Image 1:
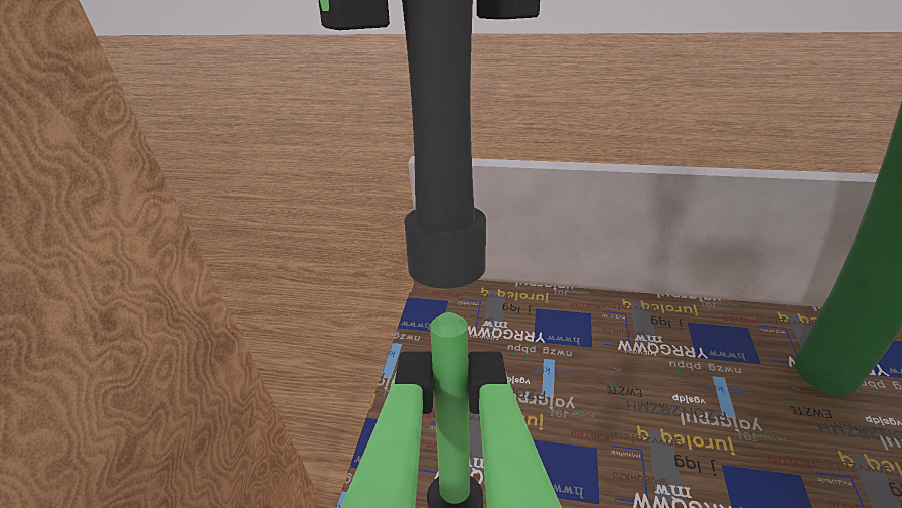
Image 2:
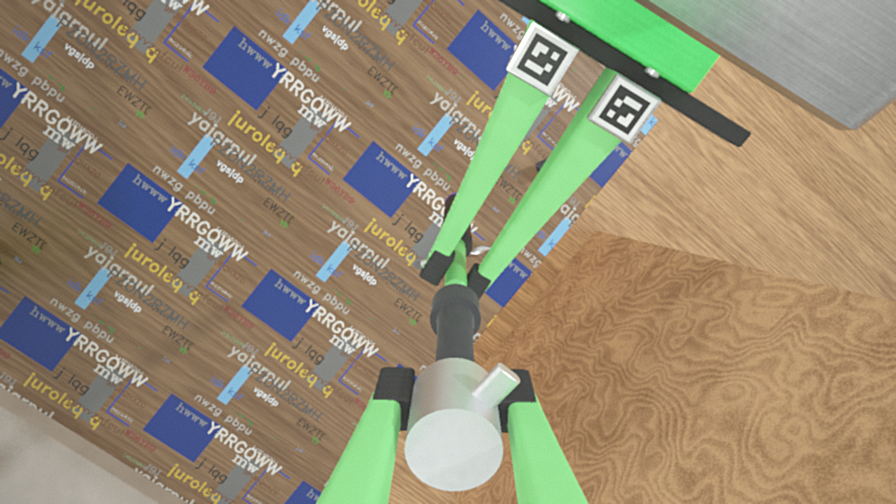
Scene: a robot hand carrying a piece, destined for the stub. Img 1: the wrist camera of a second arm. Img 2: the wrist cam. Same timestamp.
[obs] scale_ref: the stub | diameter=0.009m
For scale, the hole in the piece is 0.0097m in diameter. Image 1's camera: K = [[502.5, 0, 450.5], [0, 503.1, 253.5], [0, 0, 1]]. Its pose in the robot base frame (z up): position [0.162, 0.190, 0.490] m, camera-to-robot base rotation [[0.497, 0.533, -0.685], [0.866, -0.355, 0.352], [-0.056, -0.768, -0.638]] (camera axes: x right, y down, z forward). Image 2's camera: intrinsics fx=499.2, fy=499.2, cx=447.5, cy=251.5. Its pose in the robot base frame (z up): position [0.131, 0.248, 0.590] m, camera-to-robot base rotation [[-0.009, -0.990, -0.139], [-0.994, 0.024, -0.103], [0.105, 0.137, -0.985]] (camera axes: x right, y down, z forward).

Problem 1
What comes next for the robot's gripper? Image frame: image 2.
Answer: It's lined up and straight, so push it straight on.
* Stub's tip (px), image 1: [448, 318]
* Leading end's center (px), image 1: [446, 268]
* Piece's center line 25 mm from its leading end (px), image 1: [443, 159]
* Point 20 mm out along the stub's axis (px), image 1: [446, 242]
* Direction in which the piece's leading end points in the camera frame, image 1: [0.03, 0.88, 0.47]
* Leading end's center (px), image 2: [455, 305]
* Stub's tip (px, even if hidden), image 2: [455, 291]
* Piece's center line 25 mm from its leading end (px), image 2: [455, 337]
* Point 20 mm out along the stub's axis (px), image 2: [455, 313]
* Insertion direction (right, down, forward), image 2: [0.02, -0.30, 0.95]
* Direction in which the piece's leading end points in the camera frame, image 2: [0.02, -0.30, 0.95]
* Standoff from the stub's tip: 13.5 mm
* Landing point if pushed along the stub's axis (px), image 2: [455, 291]
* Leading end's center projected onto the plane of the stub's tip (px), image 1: [448, 318]
